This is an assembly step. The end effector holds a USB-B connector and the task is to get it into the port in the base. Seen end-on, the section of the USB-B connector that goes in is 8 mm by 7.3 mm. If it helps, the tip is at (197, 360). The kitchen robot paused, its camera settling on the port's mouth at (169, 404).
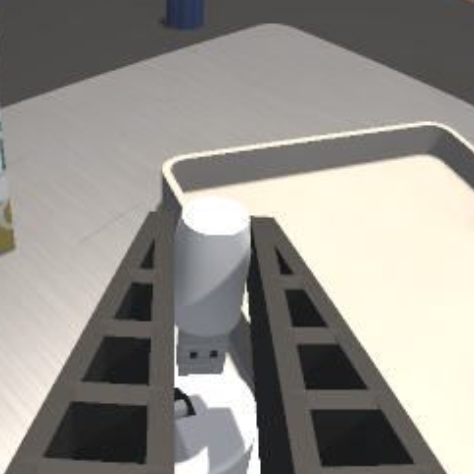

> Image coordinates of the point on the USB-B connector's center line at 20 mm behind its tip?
(208, 278)

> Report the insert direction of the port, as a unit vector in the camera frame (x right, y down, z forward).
[-0.02, 0.82, 0.58]

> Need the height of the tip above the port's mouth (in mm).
11.3

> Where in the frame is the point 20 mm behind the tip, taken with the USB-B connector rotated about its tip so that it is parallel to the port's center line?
(204, 277)

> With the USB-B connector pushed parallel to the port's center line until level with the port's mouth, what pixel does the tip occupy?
(194, 399)

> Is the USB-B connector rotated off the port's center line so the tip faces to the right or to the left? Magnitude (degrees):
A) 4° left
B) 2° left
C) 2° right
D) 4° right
B

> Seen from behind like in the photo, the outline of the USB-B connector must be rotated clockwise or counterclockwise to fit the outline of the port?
counterclockwise

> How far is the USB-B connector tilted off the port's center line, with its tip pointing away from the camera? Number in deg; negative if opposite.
0

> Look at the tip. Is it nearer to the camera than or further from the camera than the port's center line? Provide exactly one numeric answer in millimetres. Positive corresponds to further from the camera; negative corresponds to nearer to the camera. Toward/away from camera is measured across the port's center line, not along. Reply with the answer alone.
1.7
